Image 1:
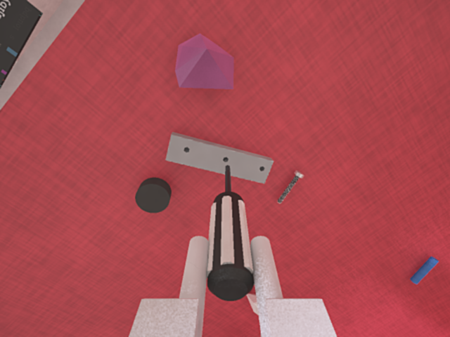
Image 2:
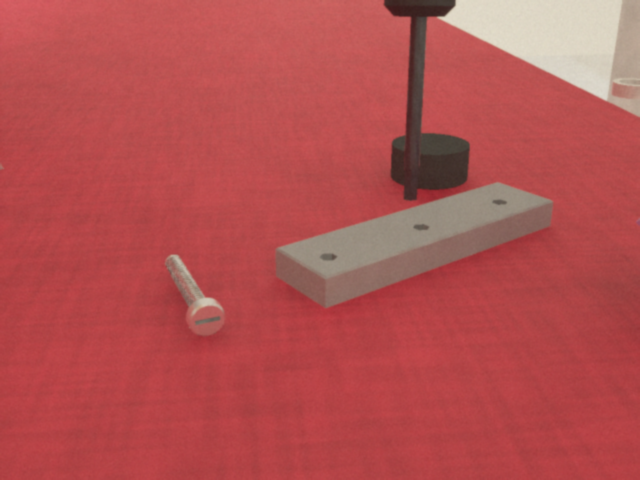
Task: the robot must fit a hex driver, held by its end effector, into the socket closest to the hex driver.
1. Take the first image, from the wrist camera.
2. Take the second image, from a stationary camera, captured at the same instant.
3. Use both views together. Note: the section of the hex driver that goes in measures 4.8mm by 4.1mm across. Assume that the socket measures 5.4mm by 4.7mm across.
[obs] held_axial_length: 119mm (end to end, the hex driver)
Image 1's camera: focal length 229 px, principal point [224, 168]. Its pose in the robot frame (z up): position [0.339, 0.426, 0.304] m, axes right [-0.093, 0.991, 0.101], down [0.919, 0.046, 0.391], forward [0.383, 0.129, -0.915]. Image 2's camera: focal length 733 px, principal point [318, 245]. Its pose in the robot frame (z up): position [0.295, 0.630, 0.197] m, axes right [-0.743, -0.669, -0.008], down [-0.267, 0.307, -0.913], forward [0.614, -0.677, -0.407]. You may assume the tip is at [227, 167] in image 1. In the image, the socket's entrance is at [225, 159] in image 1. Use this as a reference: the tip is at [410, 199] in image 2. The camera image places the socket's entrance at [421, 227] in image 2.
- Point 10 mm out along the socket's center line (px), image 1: [226, 163]
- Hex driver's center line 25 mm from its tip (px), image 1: [227, 181]
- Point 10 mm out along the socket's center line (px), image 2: [422, 196]
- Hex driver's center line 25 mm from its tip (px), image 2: [414, 117]
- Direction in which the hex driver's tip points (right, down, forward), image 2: [-0.01, 0.95, 0.30]
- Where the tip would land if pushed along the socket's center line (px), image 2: [408, 225]
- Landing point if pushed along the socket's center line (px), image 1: [226, 163]

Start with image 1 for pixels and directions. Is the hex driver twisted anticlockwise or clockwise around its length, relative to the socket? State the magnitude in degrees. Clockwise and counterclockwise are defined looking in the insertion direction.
Hard to tell from this view: probably between 3.0 degrees anticlockwise and 38.0 degrees anticlockwise. I'd look again from closer, or from another side.

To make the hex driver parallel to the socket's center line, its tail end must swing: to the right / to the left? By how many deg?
Right, 6.4 degrees

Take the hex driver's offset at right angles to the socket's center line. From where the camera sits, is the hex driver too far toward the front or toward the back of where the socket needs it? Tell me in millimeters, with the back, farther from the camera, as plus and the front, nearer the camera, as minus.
+4.0 mm

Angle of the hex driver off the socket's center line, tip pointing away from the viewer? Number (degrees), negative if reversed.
-1.5
